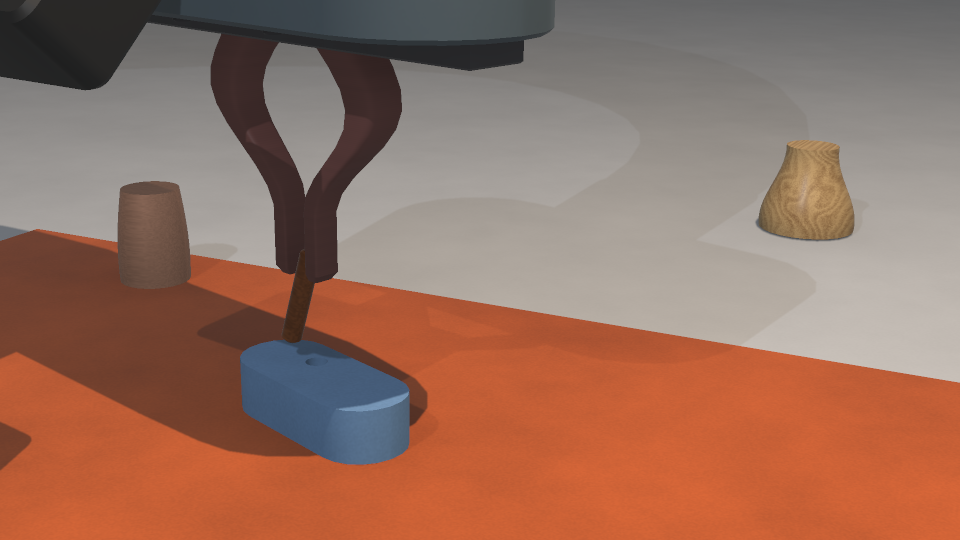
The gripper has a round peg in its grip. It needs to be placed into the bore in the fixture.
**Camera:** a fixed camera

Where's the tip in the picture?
(291, 339)
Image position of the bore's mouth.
(316, 361)
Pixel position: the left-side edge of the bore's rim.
(305, 362)
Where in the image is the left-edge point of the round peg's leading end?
(284, 338)
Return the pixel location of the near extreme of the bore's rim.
(316, 365)
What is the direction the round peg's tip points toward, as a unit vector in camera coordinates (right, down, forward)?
[-0.26, 0.83, 0.49]
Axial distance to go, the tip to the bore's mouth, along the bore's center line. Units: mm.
5.3 mm
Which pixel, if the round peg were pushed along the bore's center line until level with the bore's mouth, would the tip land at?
(291, 357)
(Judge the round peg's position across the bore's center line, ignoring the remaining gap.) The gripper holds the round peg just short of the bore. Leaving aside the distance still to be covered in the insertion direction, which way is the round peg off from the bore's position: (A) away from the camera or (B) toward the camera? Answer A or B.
A
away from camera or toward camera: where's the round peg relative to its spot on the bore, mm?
away from camera, 3.6 mm
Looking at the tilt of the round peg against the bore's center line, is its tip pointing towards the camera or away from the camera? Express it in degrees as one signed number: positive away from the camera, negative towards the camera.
14.9
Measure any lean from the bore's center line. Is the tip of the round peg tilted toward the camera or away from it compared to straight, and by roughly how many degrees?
Away from the camera, 14.9°
